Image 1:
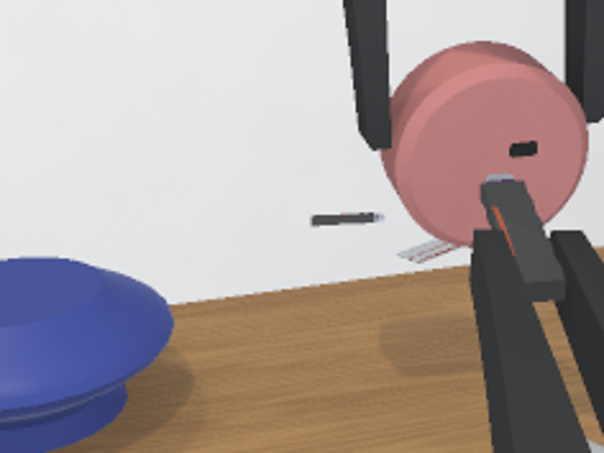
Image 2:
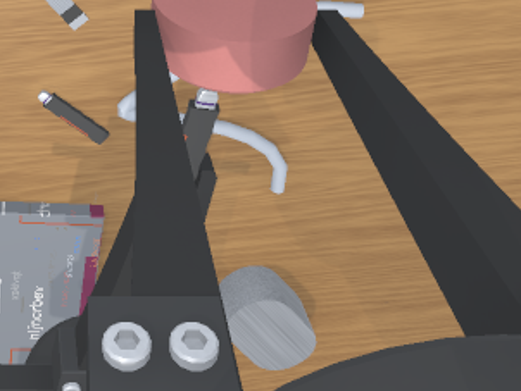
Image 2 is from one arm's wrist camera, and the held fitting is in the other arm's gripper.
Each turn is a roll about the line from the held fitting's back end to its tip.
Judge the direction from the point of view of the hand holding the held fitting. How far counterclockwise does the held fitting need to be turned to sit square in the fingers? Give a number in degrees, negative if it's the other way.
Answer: -6

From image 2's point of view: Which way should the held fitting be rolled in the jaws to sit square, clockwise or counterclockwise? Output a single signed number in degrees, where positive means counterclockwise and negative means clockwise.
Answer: 6

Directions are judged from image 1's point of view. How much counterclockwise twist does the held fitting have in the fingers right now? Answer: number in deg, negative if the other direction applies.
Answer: 6
